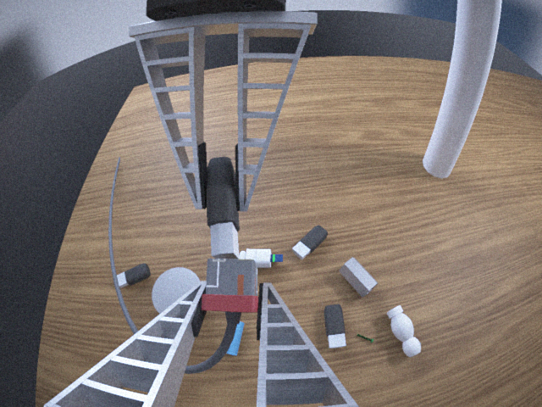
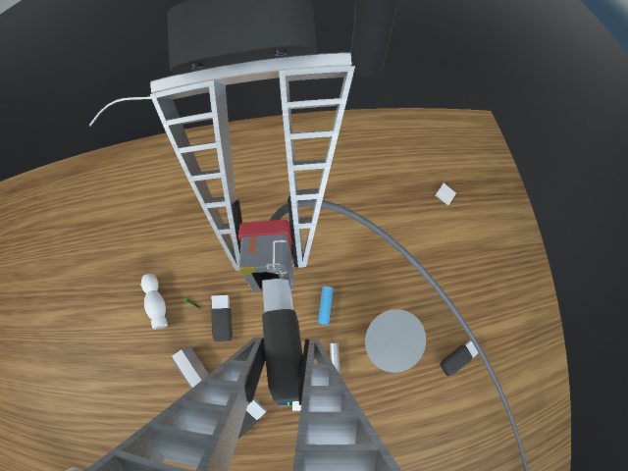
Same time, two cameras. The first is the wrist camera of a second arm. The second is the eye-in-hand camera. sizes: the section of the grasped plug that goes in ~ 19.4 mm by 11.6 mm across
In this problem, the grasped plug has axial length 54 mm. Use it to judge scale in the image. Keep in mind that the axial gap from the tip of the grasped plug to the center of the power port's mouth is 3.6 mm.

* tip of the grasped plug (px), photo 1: (225, 257)
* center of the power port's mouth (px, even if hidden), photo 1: (234, 264)
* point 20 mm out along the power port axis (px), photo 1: (236, 227)
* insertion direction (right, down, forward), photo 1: [0.00, 0.92, -0.39]
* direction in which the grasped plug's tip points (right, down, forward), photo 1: [0.10, 0.93, -0.36]
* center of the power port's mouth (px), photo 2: (268, 280)
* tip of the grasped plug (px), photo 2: (277, 287)
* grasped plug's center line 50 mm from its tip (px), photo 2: (289, 392)
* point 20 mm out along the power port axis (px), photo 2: (267, 320)
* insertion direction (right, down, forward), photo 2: [-0.04, -0.85, 0.53]
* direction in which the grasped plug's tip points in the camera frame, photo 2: [-0.14, -0.82, 0.56]
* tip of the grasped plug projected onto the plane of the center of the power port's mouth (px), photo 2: (277, 280)
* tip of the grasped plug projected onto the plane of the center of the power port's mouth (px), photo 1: (225, 264)

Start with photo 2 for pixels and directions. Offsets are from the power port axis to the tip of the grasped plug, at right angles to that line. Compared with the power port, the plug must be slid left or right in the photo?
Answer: Left

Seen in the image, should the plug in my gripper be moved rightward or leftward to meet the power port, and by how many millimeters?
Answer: Leftward, 4.8 mm

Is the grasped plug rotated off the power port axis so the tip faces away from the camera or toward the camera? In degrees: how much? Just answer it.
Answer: away, 3°

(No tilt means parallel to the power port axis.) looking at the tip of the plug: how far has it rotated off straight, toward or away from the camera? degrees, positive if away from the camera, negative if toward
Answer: +3°
